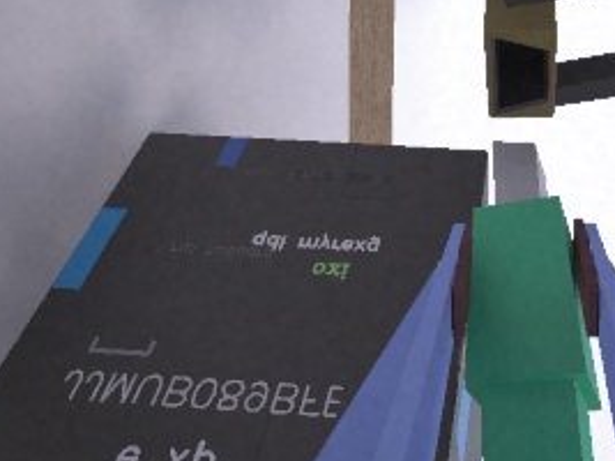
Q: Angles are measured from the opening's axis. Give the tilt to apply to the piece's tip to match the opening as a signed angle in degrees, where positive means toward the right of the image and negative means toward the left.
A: +3°
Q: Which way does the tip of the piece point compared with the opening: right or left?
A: Left
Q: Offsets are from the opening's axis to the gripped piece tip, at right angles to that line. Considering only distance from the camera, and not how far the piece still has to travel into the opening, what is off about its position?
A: It is too far from the camera
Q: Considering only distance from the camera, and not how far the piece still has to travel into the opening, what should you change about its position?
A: Move it closer to the camera
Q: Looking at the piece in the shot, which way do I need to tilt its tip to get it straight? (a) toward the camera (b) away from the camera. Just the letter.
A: b
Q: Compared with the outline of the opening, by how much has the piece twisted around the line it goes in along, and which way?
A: Anticlockwise, 11°.
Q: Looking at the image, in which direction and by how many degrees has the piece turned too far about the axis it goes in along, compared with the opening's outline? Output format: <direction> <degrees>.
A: counterclockwise 11
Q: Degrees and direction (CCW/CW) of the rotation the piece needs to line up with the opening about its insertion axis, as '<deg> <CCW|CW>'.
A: 11 CW
